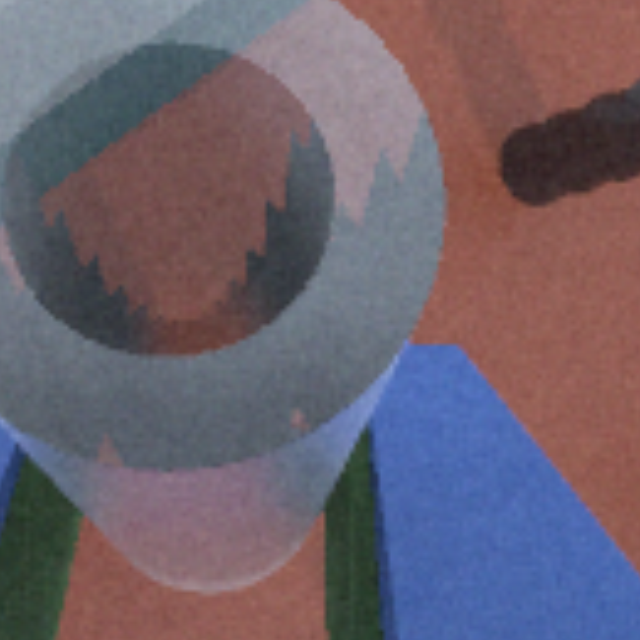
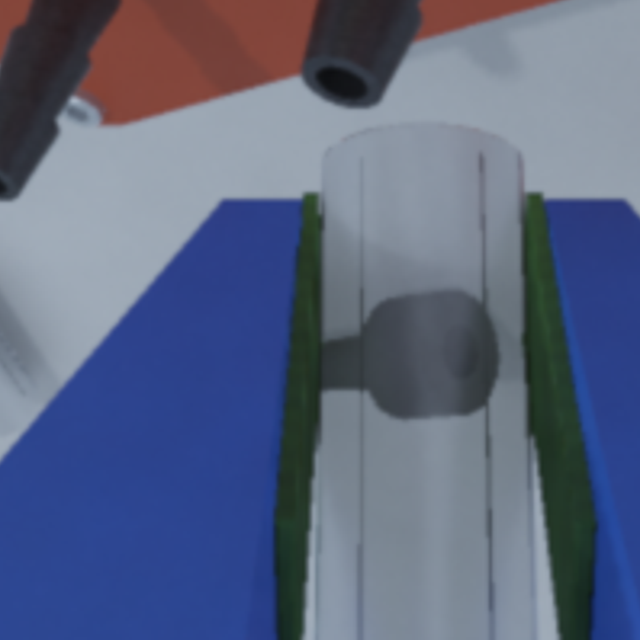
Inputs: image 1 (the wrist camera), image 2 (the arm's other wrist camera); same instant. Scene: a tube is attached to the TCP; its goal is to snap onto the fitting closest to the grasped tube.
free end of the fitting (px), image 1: (297, 475)
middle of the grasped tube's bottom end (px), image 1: (208, 480)
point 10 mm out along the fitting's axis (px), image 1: (354, 483)
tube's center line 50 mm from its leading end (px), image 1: (169, 204)
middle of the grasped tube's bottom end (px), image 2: (422, 160)
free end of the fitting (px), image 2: (341, 83)
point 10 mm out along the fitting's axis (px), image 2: (295, 202)
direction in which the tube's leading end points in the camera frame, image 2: [0.00, -0.91, 0.42]
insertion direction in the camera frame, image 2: [0.29, -0.79, 0.54]
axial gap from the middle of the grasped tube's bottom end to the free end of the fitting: 5 mm
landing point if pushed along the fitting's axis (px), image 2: (441, 105)
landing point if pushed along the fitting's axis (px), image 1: (189, 476)
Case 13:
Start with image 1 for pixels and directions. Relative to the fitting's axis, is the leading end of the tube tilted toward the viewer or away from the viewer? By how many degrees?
away, 18°
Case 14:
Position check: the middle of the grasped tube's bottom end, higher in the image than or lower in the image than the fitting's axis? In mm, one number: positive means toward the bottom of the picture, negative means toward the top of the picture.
+1
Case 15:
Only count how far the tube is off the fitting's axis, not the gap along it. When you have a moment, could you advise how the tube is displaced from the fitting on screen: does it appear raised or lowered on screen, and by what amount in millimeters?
Lowered, 1 mm
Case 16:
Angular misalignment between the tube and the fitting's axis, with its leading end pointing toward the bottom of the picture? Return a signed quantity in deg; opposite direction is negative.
+8
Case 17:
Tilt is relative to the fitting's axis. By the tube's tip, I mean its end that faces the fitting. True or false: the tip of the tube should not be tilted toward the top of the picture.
False
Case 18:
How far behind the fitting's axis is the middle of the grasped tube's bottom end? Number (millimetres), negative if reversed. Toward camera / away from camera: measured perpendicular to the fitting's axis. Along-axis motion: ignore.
-7
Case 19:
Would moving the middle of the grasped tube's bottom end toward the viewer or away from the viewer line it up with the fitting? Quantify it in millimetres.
away, 7 mm
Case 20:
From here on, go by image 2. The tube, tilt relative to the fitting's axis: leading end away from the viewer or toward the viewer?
toward
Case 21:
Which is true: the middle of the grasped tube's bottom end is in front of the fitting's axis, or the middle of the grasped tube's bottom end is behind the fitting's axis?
in front
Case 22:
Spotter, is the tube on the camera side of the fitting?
Yes
